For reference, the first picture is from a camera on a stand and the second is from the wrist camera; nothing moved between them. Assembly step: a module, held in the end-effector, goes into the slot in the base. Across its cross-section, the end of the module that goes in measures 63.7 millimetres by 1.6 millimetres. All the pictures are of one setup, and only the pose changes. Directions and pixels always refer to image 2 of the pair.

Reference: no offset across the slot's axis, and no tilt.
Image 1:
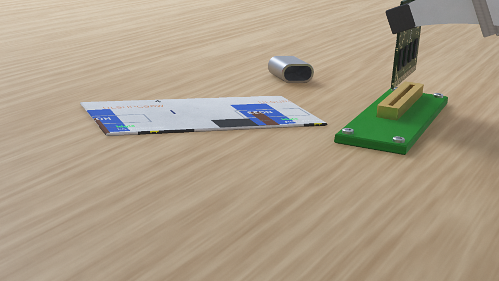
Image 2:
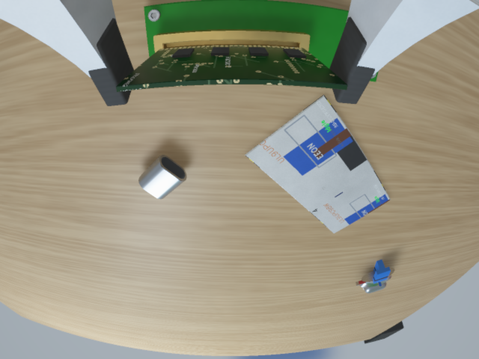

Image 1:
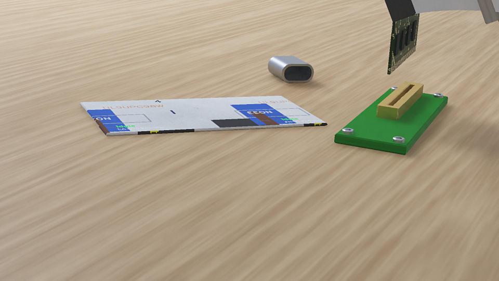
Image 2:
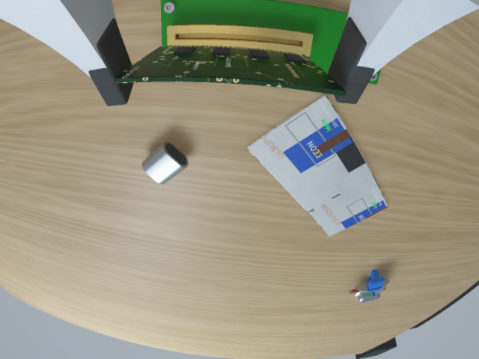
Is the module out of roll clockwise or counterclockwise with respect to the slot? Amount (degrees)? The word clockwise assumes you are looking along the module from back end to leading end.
clockwise, 1°
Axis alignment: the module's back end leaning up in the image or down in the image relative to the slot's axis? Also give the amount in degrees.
0°
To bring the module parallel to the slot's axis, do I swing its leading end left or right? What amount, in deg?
right, 4°
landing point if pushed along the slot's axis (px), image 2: [235, 42]
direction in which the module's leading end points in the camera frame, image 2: [-0.01, -0.64, 0.77]

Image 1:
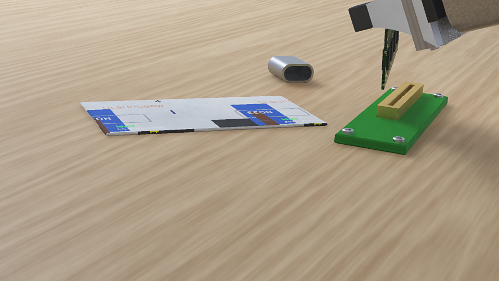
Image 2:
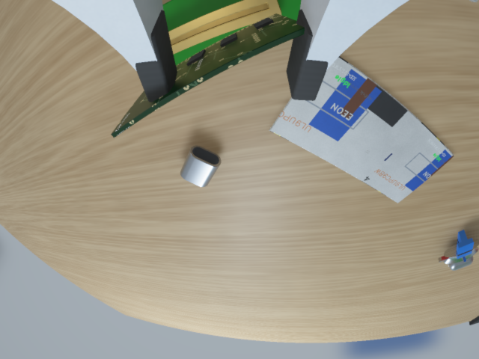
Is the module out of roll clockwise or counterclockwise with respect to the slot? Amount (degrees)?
counterclockwise, 7°
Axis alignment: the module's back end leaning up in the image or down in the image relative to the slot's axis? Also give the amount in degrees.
up, 4°
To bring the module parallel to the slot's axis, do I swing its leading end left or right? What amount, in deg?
right, 11°
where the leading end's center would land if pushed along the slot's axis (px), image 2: [219, 39]
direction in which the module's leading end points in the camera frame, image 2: [-0.03, -0.66, 0.75]

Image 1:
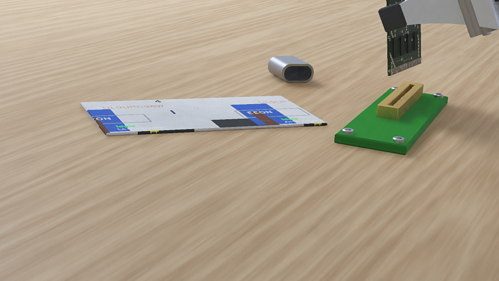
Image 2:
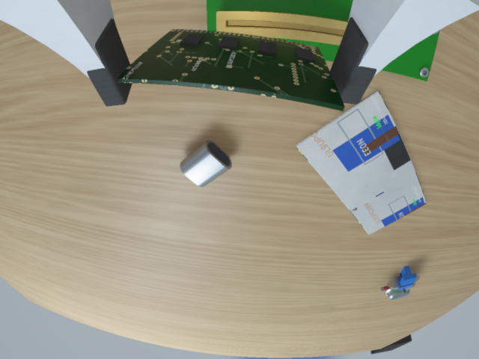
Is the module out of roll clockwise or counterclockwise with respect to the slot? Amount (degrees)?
clockwise, 6°
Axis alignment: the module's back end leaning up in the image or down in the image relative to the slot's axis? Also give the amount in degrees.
down, 8°
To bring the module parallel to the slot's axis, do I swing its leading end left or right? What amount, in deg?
left, 3°
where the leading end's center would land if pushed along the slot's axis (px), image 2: [245, 32]
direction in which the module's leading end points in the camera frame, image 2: [0.11, -0.75, 0.65]
